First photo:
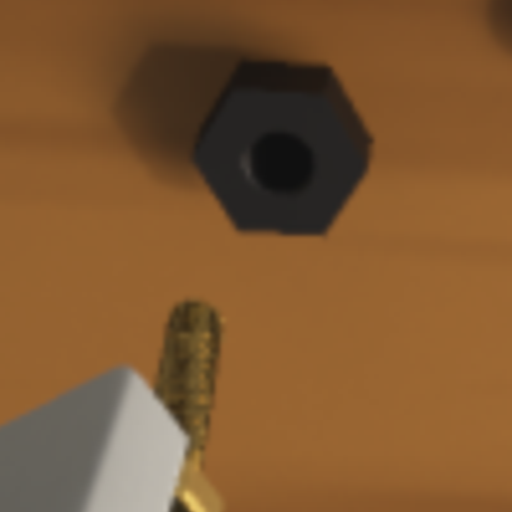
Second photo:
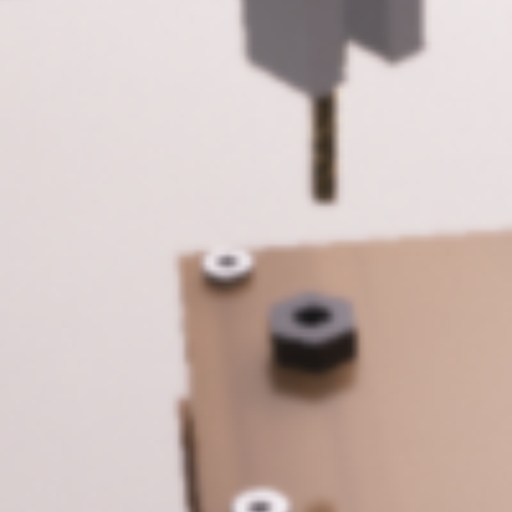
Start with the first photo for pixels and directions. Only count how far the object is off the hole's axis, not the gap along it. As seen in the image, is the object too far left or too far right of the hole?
Too far left
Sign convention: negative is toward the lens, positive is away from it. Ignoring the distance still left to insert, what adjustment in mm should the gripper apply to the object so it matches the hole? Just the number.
-2.3
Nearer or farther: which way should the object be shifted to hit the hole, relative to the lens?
Nearer
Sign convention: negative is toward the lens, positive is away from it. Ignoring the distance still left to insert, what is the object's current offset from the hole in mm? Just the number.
2.3
